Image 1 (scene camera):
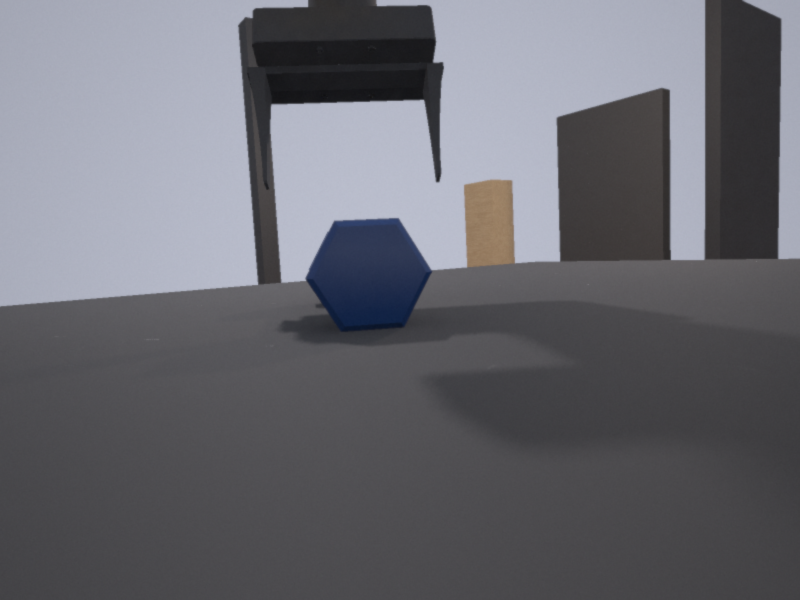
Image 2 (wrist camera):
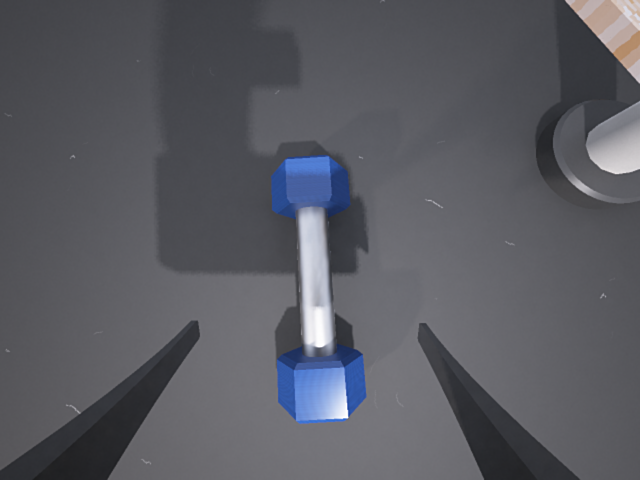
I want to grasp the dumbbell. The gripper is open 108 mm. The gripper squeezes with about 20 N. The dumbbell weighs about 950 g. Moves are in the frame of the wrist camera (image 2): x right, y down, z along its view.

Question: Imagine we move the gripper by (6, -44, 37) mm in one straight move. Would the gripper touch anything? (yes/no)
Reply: no

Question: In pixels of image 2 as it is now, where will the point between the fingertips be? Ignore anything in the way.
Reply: (319, 239)

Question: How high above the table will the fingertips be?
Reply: 51 mm

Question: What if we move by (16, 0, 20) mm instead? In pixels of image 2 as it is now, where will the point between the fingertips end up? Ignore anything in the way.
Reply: (338, 317)

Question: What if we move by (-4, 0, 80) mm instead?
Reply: (307, 294)

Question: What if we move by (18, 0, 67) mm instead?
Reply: (336, 298)

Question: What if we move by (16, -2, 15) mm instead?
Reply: (338, 316)
